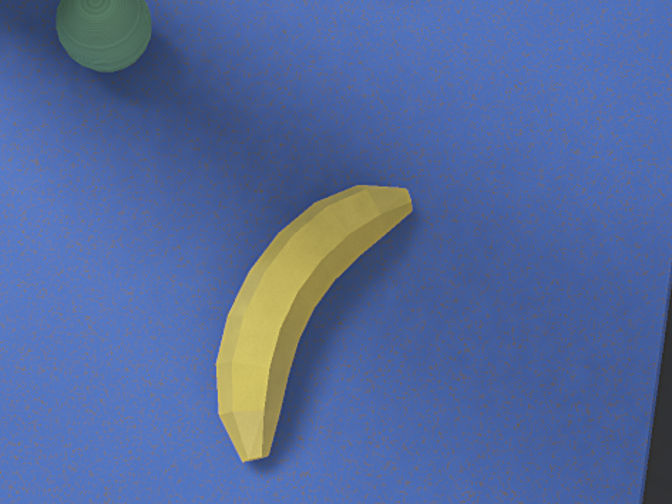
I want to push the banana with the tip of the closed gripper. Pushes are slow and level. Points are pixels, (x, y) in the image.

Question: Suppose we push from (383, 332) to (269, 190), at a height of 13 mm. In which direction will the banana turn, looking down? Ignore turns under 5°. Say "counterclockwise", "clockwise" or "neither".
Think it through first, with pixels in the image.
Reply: In the image, it goes mostly up.
The center of mass is at (293, 297).
The push's line passes right of the center of mass.
Pushing up, right of the center of mass, turns it counterclockwise.
Answer: counterclockwise
